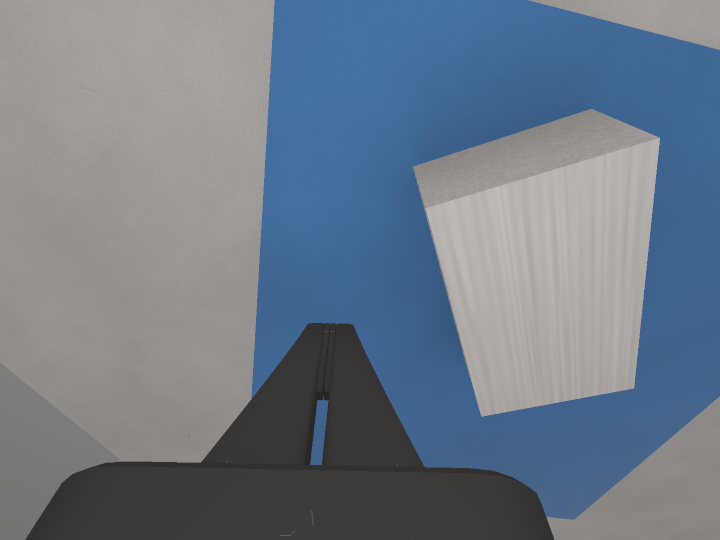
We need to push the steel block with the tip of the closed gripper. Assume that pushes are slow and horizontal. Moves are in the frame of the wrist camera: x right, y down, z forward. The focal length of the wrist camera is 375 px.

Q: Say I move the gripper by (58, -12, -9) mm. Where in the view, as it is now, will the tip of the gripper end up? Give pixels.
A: (504, 296)

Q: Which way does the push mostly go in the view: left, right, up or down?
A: right

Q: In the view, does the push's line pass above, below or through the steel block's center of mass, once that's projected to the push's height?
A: Through it

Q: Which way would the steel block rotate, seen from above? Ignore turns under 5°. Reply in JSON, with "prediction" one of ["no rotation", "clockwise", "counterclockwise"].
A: {"prediction": "no rotation"}

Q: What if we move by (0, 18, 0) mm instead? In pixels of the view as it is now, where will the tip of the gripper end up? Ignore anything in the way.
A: (330, 378)

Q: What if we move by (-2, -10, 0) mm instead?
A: (325, 299)

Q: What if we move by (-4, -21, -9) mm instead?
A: (315, 268)
